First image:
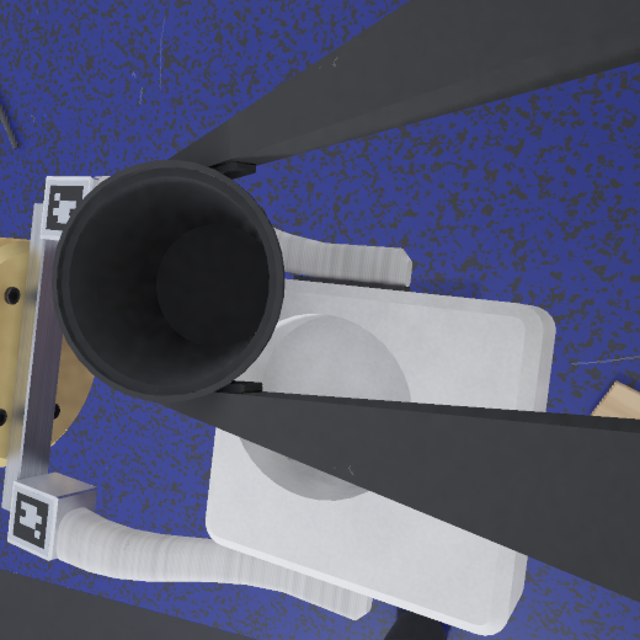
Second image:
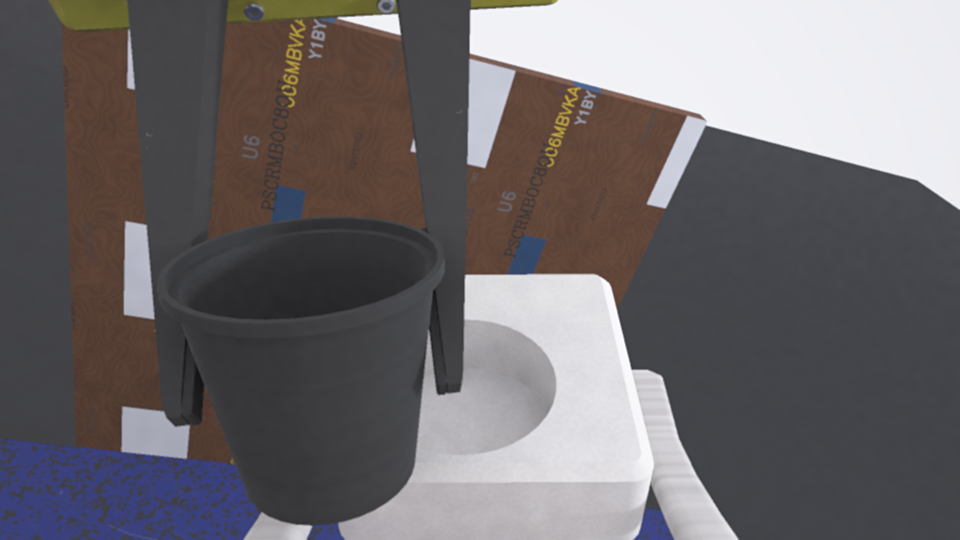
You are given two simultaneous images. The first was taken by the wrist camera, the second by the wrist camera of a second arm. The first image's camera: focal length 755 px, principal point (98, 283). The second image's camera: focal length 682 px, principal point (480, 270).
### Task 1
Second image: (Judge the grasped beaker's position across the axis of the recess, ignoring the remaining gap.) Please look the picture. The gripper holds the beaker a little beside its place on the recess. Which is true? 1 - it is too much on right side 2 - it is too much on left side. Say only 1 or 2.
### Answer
2
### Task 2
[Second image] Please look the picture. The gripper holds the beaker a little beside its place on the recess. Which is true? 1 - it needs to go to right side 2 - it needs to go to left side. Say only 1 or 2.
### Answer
1
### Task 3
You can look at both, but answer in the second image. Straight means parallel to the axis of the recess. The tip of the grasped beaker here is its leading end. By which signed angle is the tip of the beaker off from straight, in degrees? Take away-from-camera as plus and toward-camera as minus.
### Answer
-13.4°
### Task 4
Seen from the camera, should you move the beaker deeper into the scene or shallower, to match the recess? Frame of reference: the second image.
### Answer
Deeper
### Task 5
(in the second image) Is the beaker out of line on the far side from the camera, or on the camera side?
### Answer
On the camera side, 18.8 mm.
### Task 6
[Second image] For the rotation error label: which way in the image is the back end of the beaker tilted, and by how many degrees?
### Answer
Right, 2.2°
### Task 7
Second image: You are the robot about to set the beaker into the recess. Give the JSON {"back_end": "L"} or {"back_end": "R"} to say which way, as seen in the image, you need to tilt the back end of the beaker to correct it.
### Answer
{"back_end": "L"}
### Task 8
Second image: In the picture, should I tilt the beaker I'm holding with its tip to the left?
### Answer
No
